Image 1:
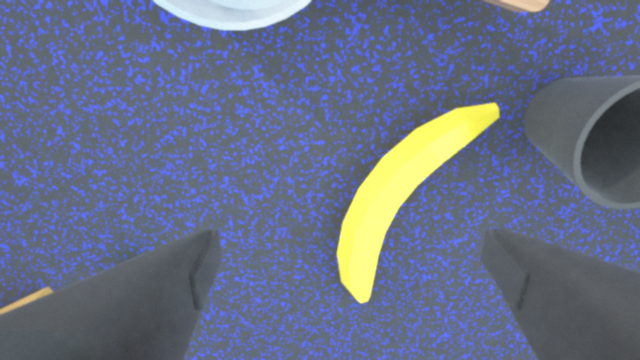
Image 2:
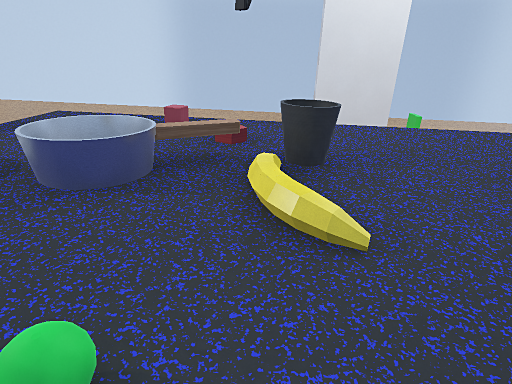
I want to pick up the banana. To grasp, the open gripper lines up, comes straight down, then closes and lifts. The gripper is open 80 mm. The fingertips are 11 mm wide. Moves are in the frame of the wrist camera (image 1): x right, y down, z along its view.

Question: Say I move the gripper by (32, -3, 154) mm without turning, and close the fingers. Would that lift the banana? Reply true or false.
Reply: true

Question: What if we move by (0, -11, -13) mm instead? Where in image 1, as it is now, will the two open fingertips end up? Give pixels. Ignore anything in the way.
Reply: (207, 212) and (504, 211)

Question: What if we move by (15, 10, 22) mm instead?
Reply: (279, 260) and (498, 260)

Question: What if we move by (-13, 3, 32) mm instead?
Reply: (210, 238) and (412, 238)

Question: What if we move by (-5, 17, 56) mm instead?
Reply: (242, 259) and (416, 258)

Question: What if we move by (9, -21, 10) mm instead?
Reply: (256, 176) and (497, 176)

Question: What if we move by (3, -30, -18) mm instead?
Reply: (214, 141) and (528, 141)

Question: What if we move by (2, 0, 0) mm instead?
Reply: (227, 244) and (489, 244)
